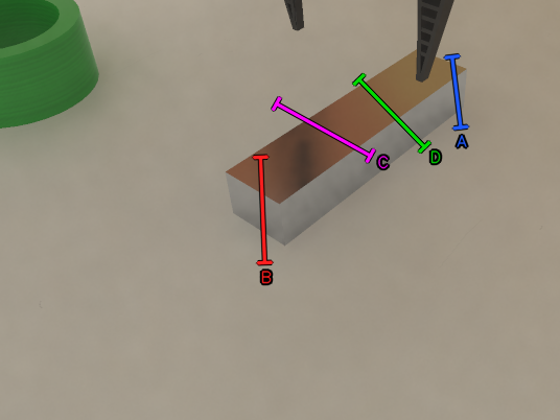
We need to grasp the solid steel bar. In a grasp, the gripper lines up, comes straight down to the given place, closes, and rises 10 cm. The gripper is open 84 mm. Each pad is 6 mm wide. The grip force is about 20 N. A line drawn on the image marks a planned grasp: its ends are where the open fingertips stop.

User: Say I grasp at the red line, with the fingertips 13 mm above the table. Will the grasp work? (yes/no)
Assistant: no
